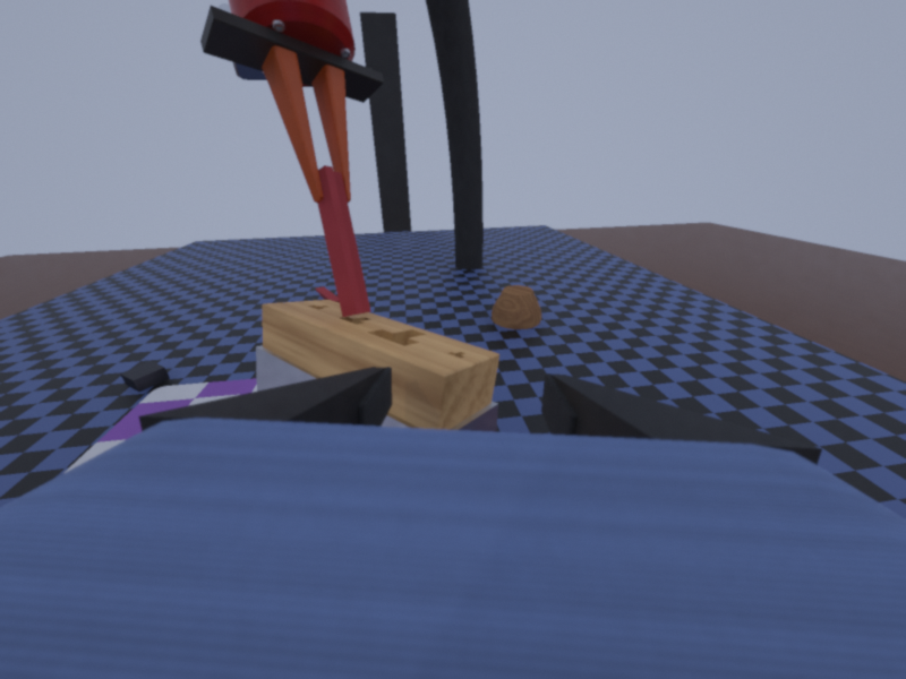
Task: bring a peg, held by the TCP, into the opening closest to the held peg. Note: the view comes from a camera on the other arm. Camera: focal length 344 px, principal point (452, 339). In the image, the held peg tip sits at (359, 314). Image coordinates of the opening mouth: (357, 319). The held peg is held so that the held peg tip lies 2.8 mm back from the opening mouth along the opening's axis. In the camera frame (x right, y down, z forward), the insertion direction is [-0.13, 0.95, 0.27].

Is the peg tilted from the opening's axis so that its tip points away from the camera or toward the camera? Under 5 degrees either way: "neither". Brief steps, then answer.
If it were straight, the peg would be seen about 77° from end-on
It's seen about 90° from end-on
Its rear end leans 90 - 77 = 13° away from the camera, so its tip points toward the camera
Final answer: Toward
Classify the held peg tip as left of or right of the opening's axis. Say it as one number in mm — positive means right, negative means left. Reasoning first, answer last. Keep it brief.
Tip at (359, 314), opening at (357, 319)
Gap along the axis ≈ 2.8 mm
Pushed straight in, it lands at (359, 318)
Its miss has a component of 1.1 px right
Scale that way ≈ 1.82 px/mm
Offset = 1.1 / 1.82 = 0.6 mm
Final answer: 0.6
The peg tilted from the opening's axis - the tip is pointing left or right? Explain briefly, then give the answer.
Tip at (359, 314)
50 mm back along its center line: (340, 225)
If it were straight, that would be at (364, 222)
The difference has a component of 25.3 px left
At about 1.94 px/mm, that's 25.3 / 1.94 = 13.0 mm
Its rear end leans asin(13.0 / 50) = 15° that way, so its tip points right
Final answer: Right
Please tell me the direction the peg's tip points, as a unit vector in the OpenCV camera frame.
[0.18, 0.98, 0.11]
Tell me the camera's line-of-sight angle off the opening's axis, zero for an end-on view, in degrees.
76 degrees
